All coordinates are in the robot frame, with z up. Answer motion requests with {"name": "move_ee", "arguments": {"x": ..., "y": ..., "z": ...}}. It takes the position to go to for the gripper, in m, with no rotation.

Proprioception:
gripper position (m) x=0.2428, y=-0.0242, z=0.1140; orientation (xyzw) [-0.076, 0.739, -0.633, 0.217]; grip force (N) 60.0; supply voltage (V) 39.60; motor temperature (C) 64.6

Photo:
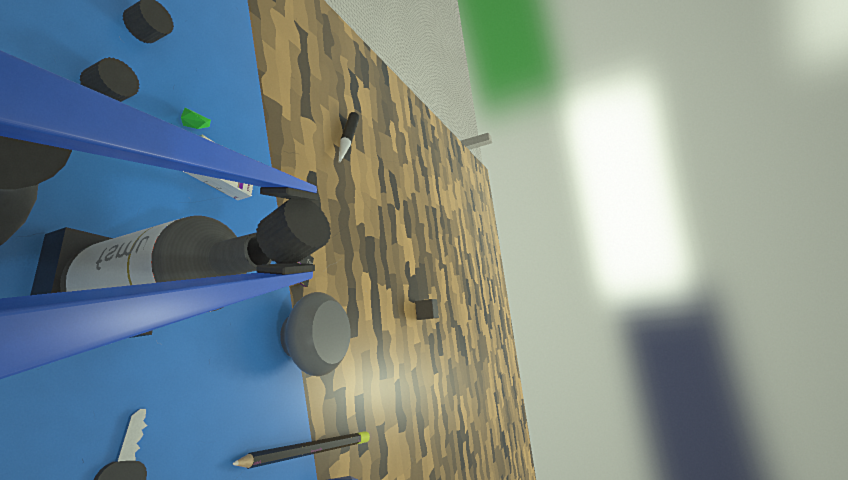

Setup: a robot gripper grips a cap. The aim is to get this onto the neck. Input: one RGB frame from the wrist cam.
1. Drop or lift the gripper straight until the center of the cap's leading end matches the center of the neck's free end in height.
{"name": "move_ee", "arguments": {"x": 0.2428, "y": -0.0242, "z": 0.1036}}

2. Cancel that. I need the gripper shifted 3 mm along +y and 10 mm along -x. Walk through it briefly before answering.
Now at x=0.2428, y=-0.0242, z=0.1140
Move by x=-0.0100, y=0.0030, z=0.0000
x: 0.2428 - 0.0100 = 0.2328
y: -0.0242 + 0.0030 = -0.0212
z: 0.1140 + 0.0000 = 0.1140
Answer: {"name": "move_ee", "arguments": {"x": 0.2328, "y": -0.0212, "z": 0.1140}}
